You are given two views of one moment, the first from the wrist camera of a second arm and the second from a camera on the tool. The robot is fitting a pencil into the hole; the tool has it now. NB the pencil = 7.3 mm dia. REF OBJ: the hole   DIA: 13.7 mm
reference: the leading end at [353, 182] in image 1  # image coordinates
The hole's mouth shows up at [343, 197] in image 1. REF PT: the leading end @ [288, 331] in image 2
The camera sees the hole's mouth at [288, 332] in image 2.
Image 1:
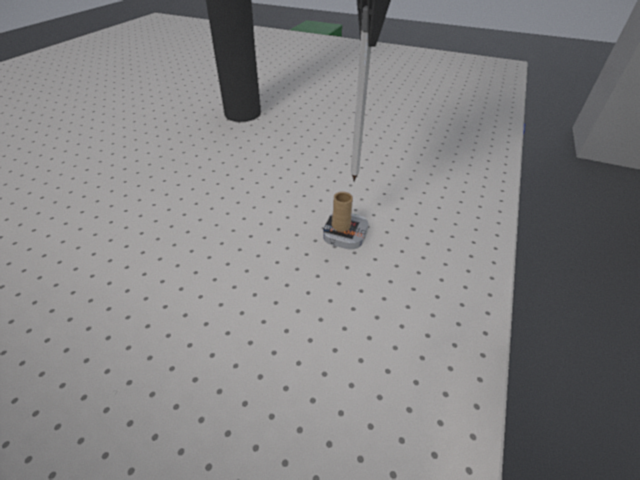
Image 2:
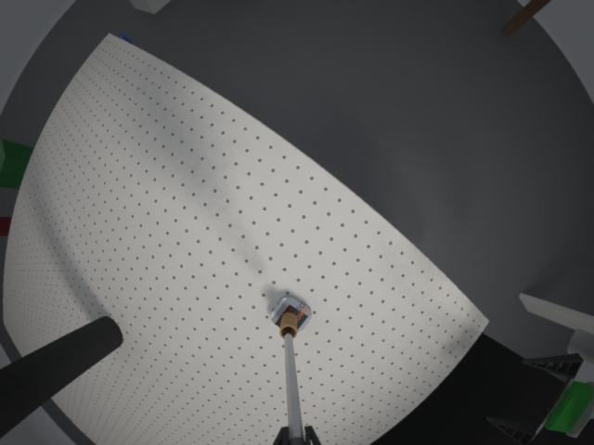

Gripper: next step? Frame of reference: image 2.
Swing the pencil's tail end 4° to the left, pivoting on its leading end. Move the pencil 8.7 mm further from the camera. Then guide it straight in.
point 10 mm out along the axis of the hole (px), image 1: [343, 188]
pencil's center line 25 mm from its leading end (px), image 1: [356, 157]
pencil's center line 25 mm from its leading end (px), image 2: [289, 345]
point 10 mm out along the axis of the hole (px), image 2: [288, 337]
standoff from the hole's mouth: 15.1 mm
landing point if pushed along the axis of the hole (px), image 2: [288, 324]
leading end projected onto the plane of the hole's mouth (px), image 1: [352, 196]
